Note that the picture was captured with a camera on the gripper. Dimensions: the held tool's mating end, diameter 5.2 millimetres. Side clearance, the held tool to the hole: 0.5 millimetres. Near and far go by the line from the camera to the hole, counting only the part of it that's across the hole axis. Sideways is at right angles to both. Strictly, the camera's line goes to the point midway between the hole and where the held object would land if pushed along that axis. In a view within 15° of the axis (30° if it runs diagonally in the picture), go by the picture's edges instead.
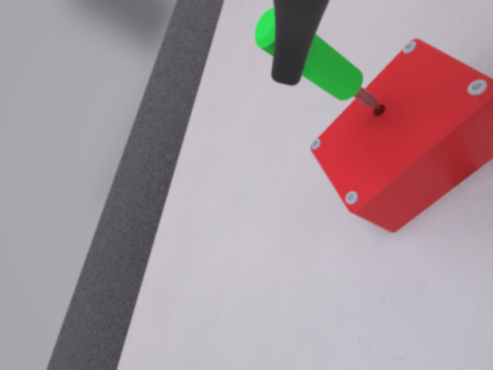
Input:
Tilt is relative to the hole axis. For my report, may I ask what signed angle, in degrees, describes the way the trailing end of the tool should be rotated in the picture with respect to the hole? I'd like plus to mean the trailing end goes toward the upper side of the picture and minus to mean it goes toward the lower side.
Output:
+2.7°

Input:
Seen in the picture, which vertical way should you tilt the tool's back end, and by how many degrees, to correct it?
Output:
Up, 2.7°

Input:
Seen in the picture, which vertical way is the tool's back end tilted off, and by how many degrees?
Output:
Down, 2.7°

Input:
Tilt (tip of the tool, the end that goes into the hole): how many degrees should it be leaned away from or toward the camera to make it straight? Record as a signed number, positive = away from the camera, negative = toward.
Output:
-7.8°

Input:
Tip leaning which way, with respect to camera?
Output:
Away from the camera.

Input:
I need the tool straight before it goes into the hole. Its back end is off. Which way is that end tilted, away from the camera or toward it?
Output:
Toward the camera.

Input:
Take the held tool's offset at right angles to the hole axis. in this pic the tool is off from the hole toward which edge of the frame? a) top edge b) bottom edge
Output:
a

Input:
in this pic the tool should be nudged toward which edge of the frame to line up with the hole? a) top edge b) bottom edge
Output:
b

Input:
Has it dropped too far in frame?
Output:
No
